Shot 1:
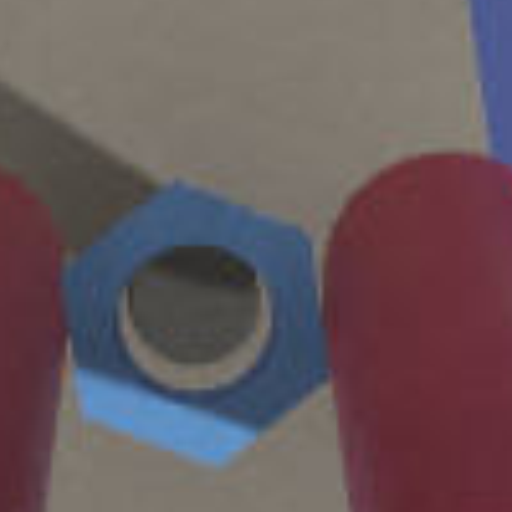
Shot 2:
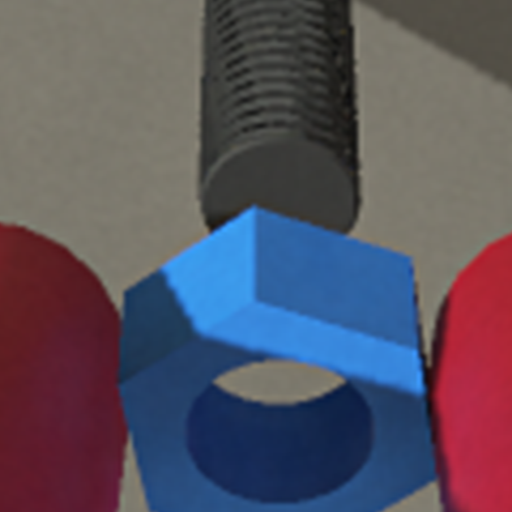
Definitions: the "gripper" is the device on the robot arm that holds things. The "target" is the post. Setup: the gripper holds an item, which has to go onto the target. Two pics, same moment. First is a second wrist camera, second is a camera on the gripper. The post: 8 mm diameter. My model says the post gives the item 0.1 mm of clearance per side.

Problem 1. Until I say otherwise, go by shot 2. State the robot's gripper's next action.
It's lined up and straight, so push it straight on.
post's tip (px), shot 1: (194, 301)
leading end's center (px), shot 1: (195, 314)
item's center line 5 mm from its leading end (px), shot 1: (195, 322)
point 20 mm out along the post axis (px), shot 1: (194, 329)
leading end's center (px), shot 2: (279, 334)
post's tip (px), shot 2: (279, 204)
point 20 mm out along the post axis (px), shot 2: (281, 486)
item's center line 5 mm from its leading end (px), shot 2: (279, 406)
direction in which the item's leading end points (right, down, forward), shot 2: [-0.03, -0.65, 0.76]
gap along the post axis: 9.9 mm
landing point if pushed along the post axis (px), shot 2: (278, 203)
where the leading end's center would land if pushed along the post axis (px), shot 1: (195, 302)
